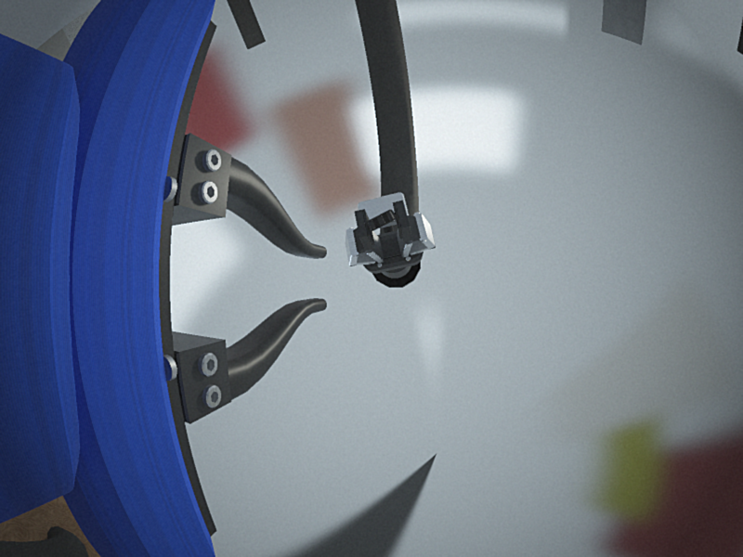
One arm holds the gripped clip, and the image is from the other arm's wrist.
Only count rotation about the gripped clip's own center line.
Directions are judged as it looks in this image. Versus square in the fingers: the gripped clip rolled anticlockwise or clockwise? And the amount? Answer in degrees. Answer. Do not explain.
anticlockwise, 15°
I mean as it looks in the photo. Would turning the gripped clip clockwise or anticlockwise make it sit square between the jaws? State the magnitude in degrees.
clockwise, 15°
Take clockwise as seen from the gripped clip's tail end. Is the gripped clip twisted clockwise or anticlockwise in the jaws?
clockwise
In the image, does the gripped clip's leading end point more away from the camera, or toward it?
toward
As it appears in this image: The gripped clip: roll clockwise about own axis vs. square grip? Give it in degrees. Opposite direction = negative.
-15
